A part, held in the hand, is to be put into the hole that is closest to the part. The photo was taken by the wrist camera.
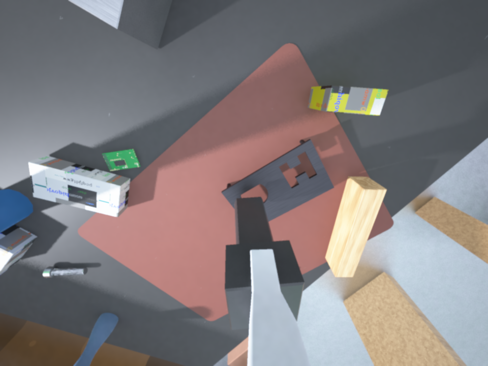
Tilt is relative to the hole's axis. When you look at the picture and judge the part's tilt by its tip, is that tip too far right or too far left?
The tip is too far left.

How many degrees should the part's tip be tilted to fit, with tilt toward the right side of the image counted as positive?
2°

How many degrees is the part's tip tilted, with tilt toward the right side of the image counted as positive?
-2°

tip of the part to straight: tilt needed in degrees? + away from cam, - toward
+4°

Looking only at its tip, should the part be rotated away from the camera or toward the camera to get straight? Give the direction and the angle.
Away from the camera, 4°

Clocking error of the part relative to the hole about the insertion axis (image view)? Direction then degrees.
CW 30 deg

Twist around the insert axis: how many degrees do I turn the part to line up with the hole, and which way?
30°, counterclockwise

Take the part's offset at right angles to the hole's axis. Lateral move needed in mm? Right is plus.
7.4 mm

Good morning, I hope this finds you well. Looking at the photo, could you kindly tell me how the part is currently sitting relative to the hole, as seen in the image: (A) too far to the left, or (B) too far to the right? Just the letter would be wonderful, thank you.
A
